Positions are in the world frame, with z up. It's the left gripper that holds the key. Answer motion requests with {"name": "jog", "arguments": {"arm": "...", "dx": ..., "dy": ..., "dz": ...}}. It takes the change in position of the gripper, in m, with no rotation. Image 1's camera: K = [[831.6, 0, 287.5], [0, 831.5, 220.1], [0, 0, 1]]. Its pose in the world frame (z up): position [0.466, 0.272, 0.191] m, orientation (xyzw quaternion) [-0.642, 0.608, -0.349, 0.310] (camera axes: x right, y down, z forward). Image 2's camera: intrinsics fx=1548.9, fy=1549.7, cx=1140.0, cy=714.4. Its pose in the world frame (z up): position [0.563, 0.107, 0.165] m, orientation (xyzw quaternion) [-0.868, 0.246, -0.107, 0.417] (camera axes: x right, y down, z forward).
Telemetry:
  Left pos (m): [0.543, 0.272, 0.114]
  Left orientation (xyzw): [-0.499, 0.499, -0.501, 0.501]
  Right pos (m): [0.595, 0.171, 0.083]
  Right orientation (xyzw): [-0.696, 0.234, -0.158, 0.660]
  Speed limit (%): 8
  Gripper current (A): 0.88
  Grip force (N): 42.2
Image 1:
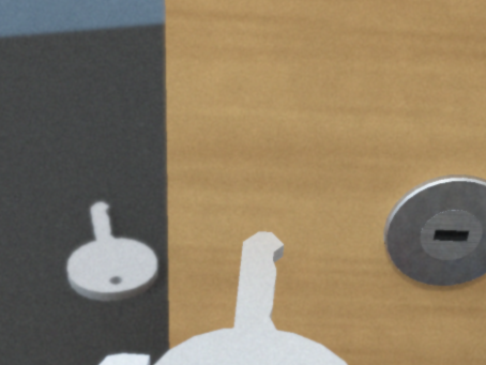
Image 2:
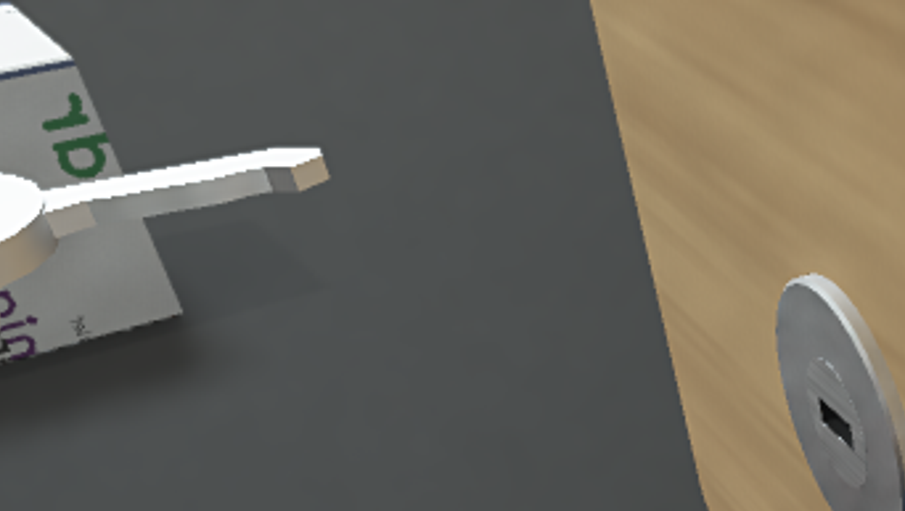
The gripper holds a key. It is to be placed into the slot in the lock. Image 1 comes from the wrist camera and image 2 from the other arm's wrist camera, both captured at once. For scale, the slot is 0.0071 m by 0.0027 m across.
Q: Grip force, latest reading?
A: 42.2 N
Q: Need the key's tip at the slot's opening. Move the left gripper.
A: {"name": "jog", "arguments": {"arm": "left", "dx": 0.033, "dy": -0.038, "dz": -0.020}}
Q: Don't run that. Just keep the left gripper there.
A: {"name": "jog", "arguments": {"arm": "left", "dx": 0.000, "dy": 0.000, "dz": 0.000}}
